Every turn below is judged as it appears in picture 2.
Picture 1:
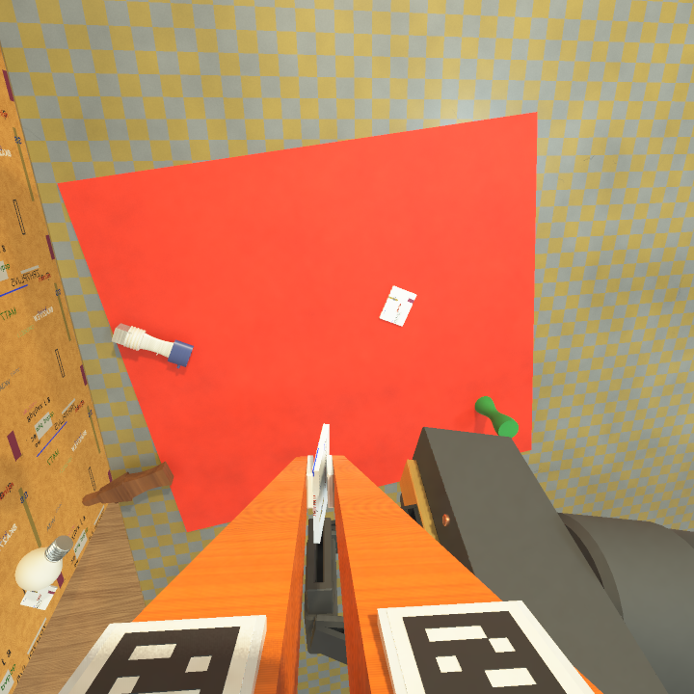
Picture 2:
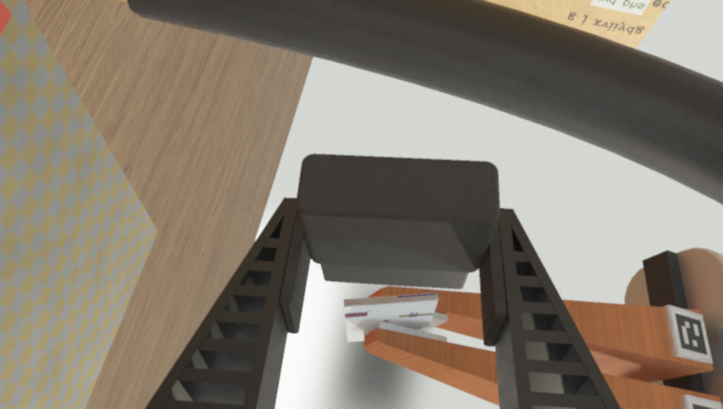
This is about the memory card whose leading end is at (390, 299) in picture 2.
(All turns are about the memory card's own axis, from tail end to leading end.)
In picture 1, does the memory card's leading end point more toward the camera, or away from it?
away
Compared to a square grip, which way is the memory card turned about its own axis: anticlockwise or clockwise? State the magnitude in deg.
anticlockwise, 9 deg
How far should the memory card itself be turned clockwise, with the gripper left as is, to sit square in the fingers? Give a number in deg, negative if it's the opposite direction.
+9
